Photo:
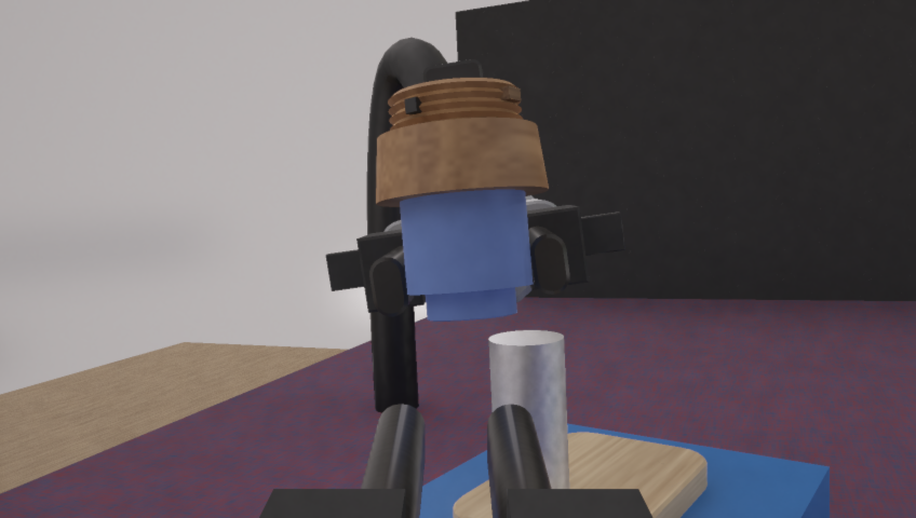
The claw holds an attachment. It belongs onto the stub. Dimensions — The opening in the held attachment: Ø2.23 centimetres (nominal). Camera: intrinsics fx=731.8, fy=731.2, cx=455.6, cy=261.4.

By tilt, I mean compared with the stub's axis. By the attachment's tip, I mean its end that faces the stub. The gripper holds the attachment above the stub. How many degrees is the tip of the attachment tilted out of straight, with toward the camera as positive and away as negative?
+5°

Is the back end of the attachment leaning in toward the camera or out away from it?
away

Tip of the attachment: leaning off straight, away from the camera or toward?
Toward

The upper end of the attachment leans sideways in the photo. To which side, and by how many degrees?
Left, 2°

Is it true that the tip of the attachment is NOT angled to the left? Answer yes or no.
yes

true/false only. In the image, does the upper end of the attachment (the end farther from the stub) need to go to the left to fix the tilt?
false

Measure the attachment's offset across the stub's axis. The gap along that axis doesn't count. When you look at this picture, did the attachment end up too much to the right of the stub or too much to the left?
left
